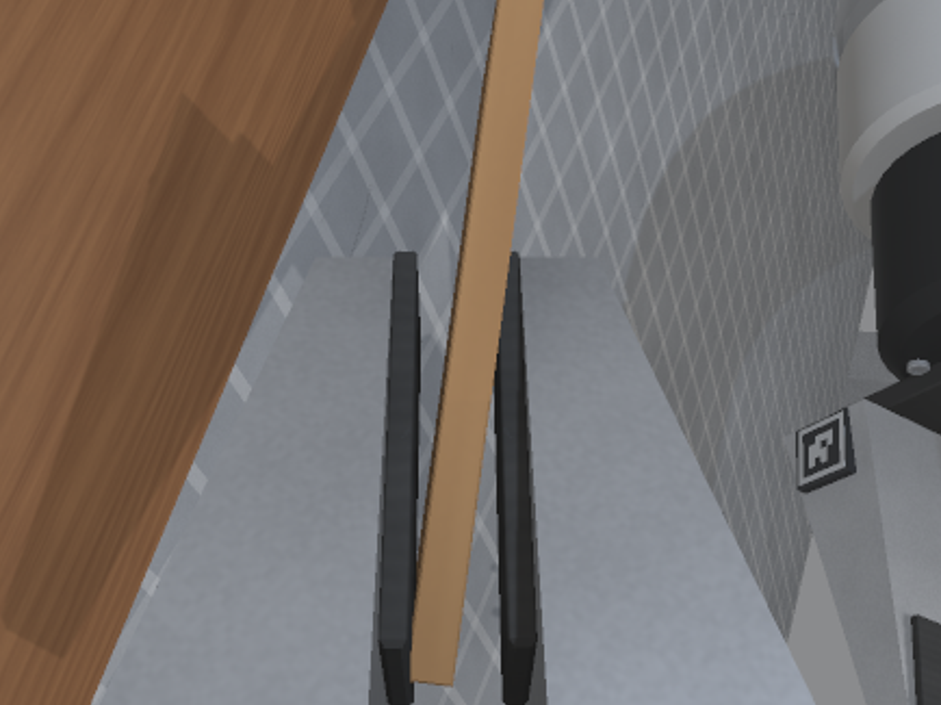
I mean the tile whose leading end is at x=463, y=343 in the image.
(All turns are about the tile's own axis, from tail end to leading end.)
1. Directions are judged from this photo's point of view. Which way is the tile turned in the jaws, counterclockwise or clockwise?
clockwise
